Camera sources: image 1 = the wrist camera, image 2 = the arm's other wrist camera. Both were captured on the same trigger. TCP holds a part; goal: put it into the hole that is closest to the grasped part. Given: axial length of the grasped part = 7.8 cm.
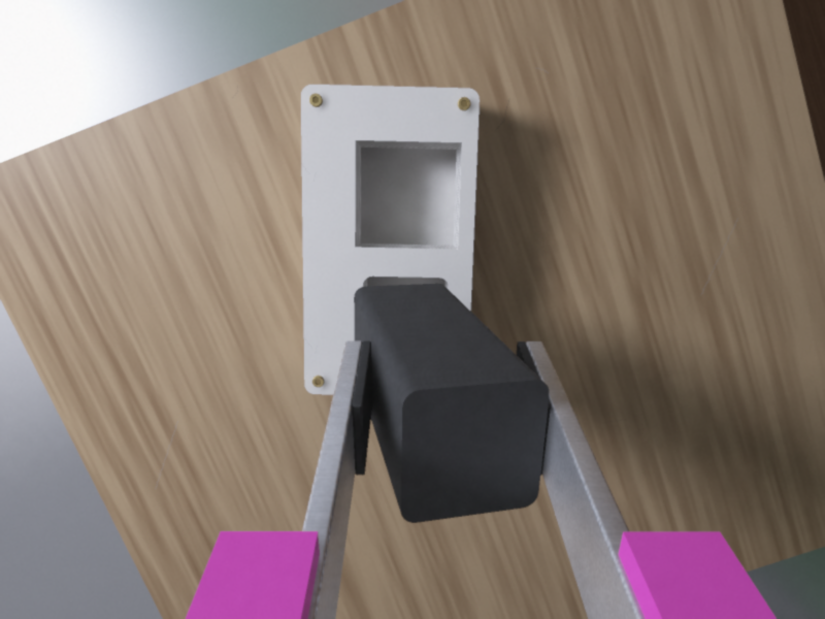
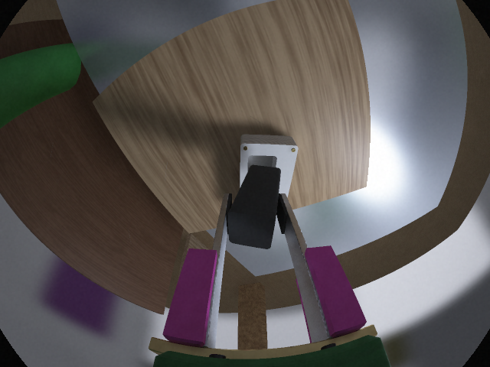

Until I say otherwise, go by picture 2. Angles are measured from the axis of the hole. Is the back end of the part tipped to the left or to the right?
left
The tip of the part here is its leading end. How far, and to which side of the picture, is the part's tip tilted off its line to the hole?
11° to the right
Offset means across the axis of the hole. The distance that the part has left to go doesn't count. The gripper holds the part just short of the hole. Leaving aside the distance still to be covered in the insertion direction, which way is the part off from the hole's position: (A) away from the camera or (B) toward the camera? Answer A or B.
A
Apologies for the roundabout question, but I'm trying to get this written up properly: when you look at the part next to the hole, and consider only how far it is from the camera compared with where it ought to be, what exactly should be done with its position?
Move it closer to the camera
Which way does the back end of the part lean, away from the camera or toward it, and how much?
Toward the camera, 10 degrees.
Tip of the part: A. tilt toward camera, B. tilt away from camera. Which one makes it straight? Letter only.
A
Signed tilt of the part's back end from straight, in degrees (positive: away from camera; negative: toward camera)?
-10°
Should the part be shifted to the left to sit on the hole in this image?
Yes
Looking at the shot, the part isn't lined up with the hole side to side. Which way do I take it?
Left
